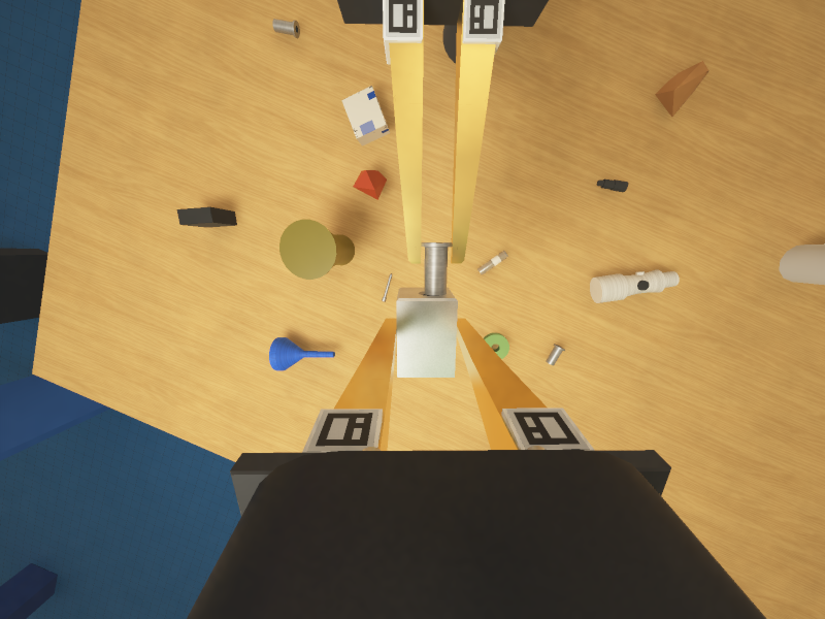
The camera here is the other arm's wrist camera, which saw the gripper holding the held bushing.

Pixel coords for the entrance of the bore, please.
(432, 293)
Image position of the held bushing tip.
(435, 293)
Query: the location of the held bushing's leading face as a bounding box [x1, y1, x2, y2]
[424, 291, 446, 295]
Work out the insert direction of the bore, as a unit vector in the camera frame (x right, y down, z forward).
[0.00, 0.97, 0.26]
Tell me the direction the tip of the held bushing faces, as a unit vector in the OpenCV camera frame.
[0.00, 0.97, 0.26]
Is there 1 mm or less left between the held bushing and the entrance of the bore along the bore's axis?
Yes
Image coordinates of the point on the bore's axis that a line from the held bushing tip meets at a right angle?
(432, 293)
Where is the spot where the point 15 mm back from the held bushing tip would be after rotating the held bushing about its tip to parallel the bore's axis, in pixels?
(435, 266)
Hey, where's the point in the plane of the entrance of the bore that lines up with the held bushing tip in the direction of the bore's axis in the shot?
(435, 293)
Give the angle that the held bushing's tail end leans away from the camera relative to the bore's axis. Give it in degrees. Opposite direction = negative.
0.0
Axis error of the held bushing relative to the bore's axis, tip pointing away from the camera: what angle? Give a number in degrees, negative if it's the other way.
0.0
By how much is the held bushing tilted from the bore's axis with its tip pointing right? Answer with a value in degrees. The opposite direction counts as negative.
0.0
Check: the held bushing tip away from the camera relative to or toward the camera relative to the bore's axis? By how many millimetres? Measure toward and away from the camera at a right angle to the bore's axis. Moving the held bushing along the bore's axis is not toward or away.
Hard to tell from this view: probably between 12 mm toward and 1 mm away. I'd look again from closer, or from another side.
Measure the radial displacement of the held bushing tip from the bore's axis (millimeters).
2 mm
